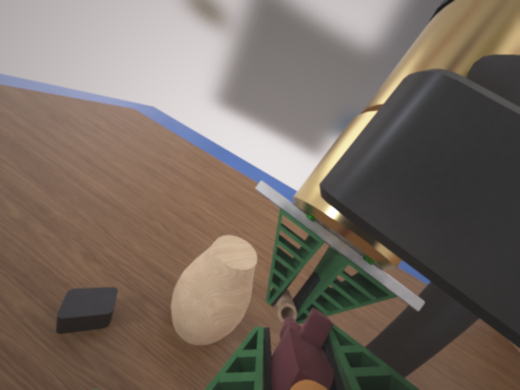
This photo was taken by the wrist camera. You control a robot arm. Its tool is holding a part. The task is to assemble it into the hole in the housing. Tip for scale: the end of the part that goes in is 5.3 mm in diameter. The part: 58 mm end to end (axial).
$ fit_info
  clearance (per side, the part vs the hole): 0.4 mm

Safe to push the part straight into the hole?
Yes. It's lined up and straight, so slide it straight in.
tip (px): (289, 322)
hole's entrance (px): (287, 313)
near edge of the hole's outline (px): (285, 306)
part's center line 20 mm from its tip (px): (295, 351)
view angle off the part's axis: 23°
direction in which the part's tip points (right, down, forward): [0.02, 0.17, 0.98]
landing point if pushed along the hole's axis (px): (287, 313)
